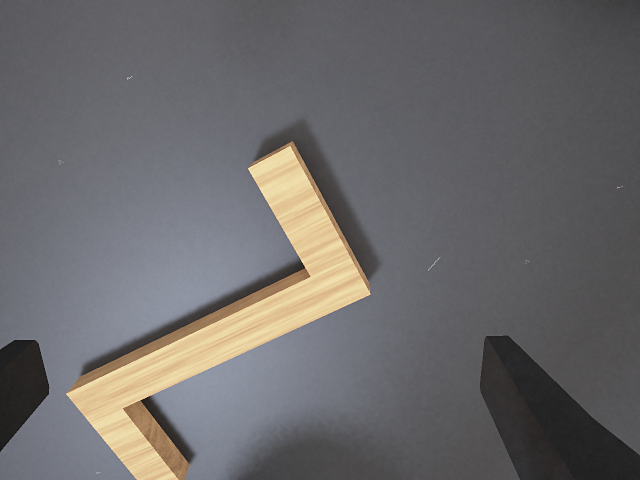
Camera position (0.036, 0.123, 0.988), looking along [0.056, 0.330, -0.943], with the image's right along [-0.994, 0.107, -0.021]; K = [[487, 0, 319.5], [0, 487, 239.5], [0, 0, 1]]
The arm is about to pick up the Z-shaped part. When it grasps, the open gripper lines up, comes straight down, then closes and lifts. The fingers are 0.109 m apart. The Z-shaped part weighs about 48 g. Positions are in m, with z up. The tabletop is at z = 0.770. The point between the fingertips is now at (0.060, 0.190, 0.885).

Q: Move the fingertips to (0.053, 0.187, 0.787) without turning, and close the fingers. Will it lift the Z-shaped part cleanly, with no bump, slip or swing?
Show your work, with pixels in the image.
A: Open fingertips: (180, 227) and (431, 223)
Their height above the table: 0.017 m
Way in: clear.
Between the pads: nothing. They close 0.002 m short of it.
Answer: No.
